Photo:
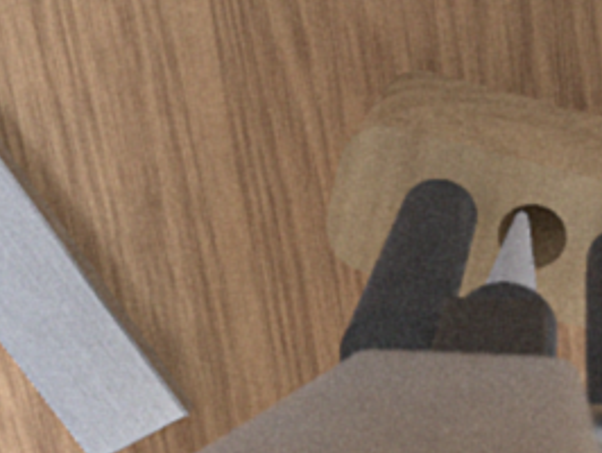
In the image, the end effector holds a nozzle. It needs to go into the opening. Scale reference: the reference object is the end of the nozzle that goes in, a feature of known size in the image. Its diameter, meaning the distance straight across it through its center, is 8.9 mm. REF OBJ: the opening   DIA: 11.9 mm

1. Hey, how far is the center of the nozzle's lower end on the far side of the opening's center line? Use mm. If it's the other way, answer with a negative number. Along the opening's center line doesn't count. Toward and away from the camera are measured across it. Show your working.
Tip at (521, 217), opening at (532, 236)
Gap along the axis ≈ 17.6 mm
Pushed straight in, it lands at (527, 181)
Its miss has a component of 53.8 px to the near side
Scale that way ≈ 5.57 px/mm
Offset = 53.8 / 5.57 = 9.7 mm
Answer: -9.7
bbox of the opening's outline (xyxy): [497, 204, 566, 268]
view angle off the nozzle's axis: 20 deg
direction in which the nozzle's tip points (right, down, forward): [0.02, -0.33, 0.94]
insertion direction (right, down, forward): [0.02, -0.33, 0.94]
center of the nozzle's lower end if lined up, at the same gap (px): (527, 276)
